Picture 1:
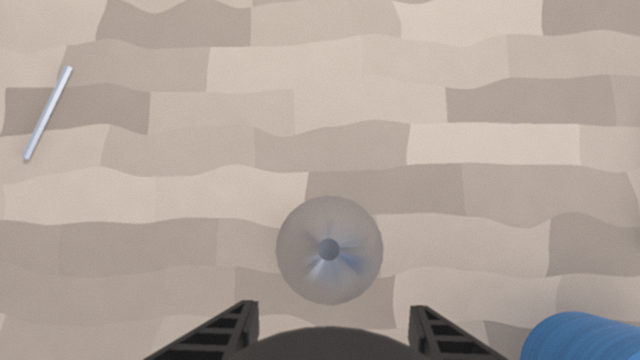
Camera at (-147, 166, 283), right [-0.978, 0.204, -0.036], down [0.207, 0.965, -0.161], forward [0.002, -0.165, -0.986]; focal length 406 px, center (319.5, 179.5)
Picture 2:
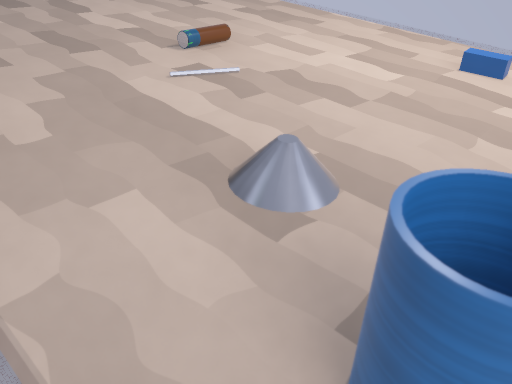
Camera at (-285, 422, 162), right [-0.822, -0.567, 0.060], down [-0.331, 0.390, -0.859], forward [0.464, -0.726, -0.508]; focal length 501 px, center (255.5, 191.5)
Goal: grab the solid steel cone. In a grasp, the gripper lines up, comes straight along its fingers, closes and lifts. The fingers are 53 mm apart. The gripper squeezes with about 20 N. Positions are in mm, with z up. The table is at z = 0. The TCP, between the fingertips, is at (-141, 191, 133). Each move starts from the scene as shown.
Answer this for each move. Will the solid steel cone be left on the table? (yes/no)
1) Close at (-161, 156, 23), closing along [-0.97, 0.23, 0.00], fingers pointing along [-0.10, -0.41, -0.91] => yes
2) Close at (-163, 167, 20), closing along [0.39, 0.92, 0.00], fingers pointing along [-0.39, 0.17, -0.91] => yes
